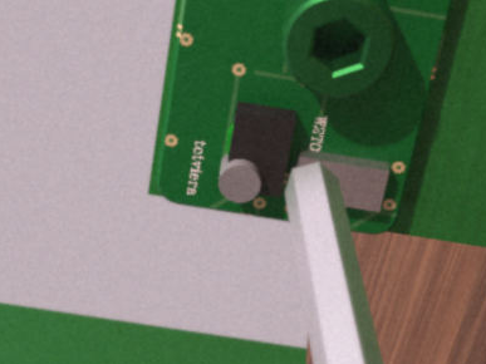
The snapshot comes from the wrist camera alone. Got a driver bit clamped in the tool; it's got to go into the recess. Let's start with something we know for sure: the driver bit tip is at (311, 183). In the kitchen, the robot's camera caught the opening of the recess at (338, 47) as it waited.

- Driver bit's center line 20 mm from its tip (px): (340, 326)
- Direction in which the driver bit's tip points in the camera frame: [-0.09, -0.50, 0.86]
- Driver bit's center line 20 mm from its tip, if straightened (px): (313, 321)
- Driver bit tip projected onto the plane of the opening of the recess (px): (309, 96)
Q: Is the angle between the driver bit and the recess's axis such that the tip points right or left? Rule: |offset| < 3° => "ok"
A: Left
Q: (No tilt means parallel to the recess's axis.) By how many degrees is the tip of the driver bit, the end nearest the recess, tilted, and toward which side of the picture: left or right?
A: 5° to the left
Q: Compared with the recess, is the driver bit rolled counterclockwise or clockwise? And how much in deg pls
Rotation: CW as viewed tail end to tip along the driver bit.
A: Clockwise, 6°
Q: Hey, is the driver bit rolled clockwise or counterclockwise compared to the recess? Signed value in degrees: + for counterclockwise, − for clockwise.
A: -6
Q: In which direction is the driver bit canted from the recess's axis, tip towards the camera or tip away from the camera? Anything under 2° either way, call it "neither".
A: neither
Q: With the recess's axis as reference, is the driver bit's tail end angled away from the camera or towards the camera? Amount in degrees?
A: Away, 1°
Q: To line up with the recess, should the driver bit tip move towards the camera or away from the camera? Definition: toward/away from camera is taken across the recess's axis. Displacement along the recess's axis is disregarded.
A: Towards
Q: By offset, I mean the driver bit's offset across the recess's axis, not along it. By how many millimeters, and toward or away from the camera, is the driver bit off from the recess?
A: 5 mm away from the camera.
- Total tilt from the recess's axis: 5°
